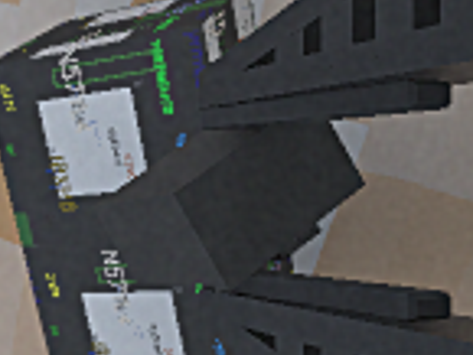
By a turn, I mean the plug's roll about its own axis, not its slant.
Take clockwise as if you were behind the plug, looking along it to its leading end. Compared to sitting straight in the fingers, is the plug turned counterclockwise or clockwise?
counterclockwise
